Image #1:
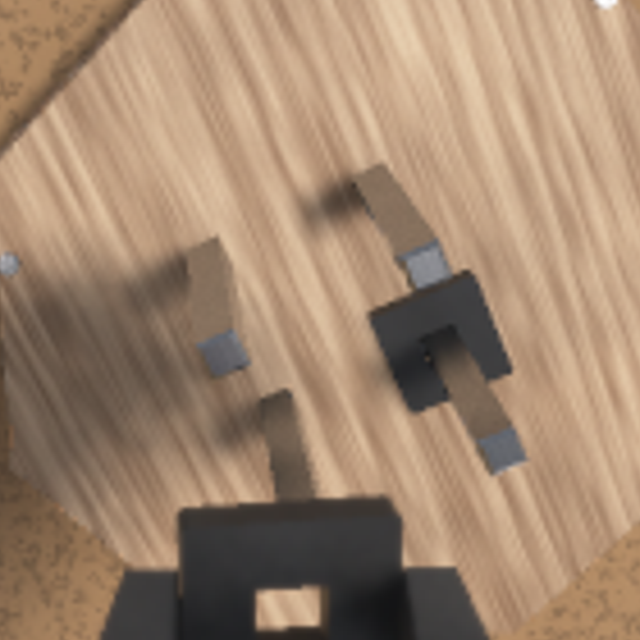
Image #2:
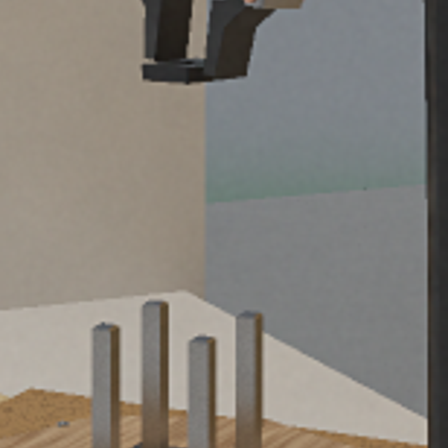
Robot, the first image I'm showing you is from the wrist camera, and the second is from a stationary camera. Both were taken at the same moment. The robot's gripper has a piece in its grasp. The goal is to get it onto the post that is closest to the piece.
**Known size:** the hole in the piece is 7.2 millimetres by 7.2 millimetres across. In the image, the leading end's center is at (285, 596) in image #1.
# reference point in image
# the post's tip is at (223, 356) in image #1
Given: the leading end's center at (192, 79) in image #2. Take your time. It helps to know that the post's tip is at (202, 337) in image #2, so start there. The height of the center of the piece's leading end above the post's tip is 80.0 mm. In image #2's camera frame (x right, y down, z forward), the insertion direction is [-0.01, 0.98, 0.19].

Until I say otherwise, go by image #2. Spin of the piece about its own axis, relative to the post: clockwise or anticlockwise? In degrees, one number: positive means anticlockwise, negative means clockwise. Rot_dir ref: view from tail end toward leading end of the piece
-23

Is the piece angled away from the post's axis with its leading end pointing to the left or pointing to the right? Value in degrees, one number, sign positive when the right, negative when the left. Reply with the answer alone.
+2

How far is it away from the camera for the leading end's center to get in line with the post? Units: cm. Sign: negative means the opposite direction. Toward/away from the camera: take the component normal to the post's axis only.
-0.07
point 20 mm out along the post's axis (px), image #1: (229, 404)
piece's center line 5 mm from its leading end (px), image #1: (292, 621)
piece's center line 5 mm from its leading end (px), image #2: (191, 62)
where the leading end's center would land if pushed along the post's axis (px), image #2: (191, 337)
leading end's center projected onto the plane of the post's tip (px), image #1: (241, 342)
